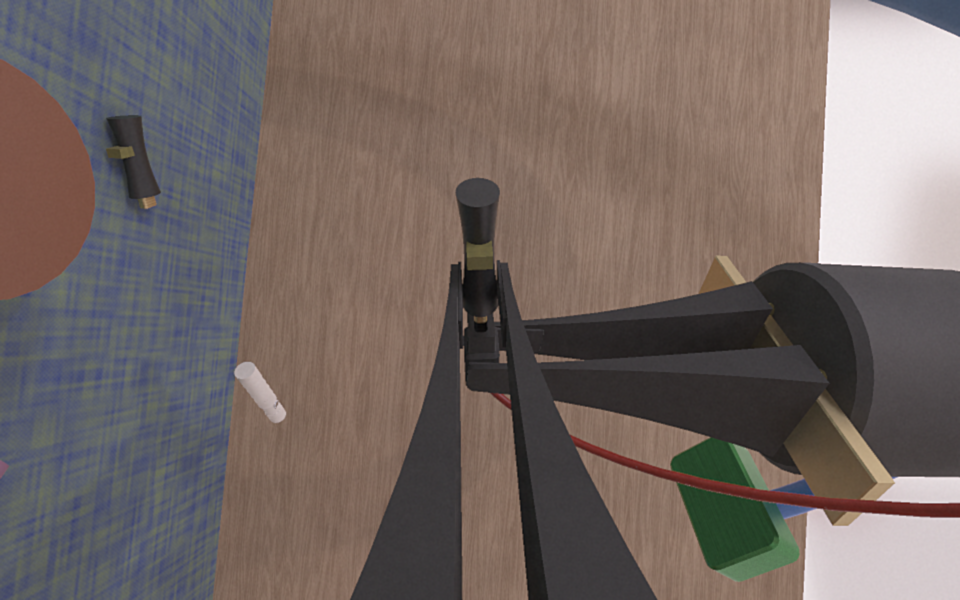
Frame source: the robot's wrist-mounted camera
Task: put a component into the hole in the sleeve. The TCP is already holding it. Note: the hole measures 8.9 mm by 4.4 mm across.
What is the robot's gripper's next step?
It's lined up and straight, so slide it straight in.
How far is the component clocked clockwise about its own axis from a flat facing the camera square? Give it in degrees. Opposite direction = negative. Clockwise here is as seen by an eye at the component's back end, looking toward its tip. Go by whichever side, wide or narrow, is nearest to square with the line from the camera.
-1.1
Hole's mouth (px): (480, 323)
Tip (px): (480, 314)
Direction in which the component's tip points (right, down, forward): [0.02, 0.78, 0.63]
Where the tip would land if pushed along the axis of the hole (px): (480, 323)
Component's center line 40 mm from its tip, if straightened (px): (478, 204)
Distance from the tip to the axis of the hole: 0.1 mm
